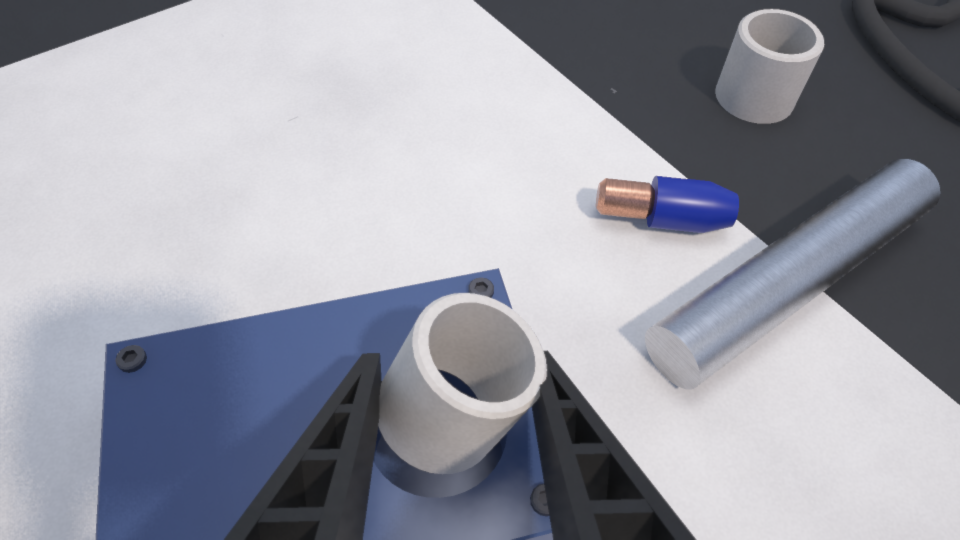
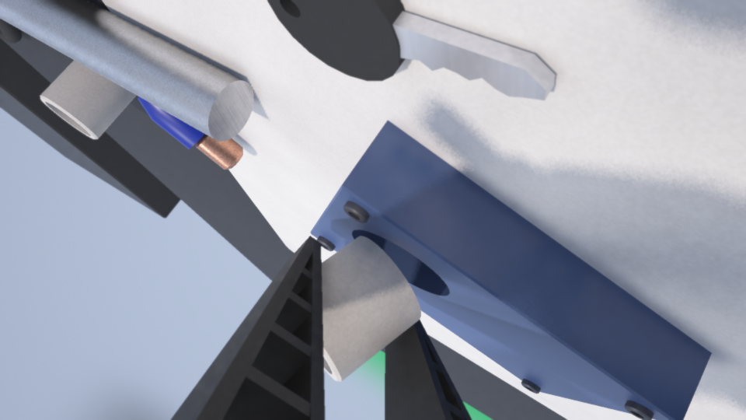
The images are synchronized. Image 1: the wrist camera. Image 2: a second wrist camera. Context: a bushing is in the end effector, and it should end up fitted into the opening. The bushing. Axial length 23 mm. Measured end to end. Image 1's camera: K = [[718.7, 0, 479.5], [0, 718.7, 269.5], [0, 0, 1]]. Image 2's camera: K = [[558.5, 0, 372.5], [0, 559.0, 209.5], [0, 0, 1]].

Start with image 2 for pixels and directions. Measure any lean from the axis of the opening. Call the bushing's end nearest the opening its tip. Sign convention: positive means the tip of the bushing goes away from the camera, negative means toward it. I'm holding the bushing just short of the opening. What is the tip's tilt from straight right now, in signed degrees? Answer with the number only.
5

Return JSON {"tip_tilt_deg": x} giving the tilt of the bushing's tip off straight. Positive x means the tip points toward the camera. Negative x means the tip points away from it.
{"tip_tilt_deg": -5}

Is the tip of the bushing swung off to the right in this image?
Yes.

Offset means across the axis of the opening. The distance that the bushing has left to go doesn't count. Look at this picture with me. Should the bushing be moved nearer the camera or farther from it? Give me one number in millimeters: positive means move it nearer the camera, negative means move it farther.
+1.0 mm

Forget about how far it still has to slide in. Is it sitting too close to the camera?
No

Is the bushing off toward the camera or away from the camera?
away from the camera
